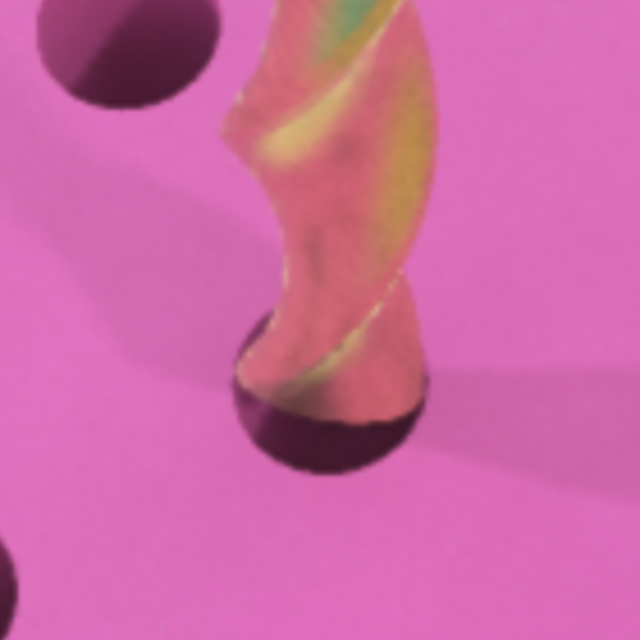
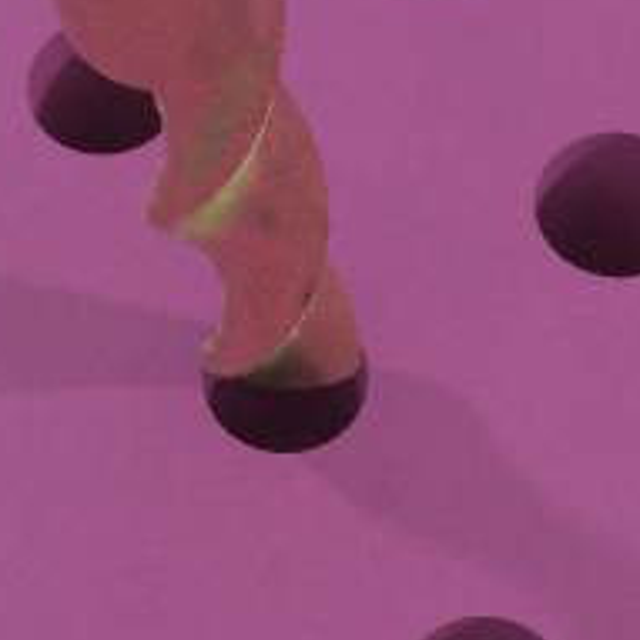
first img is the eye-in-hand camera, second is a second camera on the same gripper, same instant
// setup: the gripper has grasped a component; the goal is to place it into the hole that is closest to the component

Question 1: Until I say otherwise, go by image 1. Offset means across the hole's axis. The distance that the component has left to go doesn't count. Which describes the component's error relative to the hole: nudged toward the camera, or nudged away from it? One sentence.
It's nudged toward the camera.
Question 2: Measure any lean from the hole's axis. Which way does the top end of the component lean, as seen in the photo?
Right
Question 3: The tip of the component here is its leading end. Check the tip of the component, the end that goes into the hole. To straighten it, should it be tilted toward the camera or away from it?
Away from it
